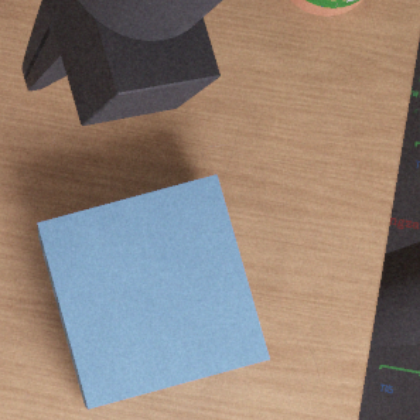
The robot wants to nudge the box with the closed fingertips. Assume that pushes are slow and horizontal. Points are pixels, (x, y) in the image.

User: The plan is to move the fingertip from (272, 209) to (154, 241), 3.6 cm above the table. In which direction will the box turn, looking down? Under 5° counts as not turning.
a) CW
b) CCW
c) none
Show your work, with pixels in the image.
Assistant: In the image, it goes mostly left.
The center of mass is at (148, 294).
The push's line passes above the center of mass.
Pushing left, above the center of mass, turns it counterclockwise.
Answer: b
